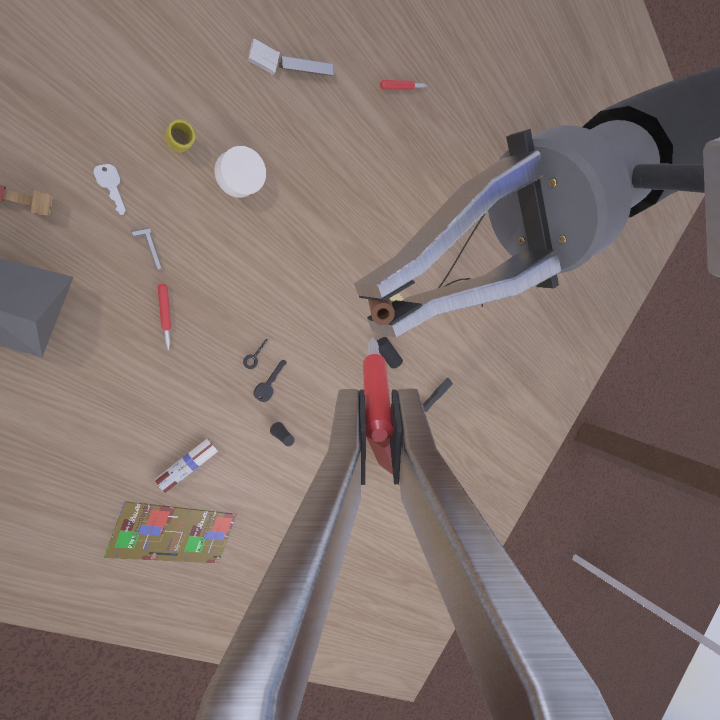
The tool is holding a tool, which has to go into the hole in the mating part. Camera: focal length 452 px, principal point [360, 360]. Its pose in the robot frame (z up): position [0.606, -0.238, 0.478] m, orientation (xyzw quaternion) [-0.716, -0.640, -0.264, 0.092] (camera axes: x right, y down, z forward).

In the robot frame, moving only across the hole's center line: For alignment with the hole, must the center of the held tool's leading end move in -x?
yes
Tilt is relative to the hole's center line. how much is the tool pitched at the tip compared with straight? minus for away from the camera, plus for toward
+6°
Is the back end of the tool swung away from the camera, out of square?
Yes
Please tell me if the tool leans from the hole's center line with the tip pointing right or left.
right
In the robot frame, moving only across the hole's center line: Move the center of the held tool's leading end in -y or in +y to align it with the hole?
+y
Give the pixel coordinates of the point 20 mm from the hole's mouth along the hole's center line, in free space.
[387, 328]
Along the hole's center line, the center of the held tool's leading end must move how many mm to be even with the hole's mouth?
25.8 mm
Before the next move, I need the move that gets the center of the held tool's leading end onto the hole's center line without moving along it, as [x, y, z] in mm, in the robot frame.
[-1.4, 6.2, 3.5]
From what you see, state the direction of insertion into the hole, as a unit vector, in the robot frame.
[-0.17, 0.45, -0.88]
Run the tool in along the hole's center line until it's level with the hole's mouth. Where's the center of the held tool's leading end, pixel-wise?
[368, 317]
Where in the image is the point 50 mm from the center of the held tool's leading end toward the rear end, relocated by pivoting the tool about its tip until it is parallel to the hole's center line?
[383, 393]
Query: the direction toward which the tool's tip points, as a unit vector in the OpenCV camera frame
[-0.01, -0.52, 0.85]
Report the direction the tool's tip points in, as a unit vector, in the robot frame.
[-0.28, 0.48, -0.83]
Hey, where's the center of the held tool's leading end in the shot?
[372, 337]
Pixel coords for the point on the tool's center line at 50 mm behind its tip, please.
[377, 407]
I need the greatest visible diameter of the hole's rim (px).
12 px
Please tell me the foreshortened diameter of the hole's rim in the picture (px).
11 px
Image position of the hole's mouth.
[383, 314]
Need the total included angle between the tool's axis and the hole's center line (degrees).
7°
